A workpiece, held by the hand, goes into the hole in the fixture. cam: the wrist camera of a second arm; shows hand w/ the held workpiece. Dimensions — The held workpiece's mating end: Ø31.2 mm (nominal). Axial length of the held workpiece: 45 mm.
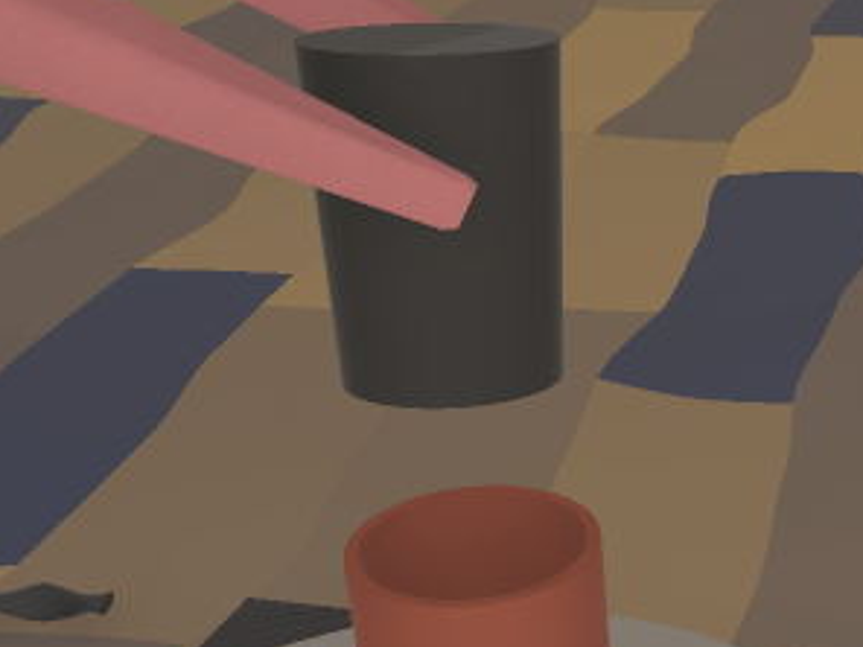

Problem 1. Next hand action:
Swing the workpiece's upper end 7° nearer to the camera, pivoting on its lower end. Then slide it straight in.
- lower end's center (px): (454, 376)
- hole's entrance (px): (473, 543)
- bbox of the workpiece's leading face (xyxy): [342, 346, 563, 408]
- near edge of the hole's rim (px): (479, 598)
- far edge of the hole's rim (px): (468, 492)
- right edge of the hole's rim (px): (586, 530)
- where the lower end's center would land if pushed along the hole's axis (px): (472, 543)
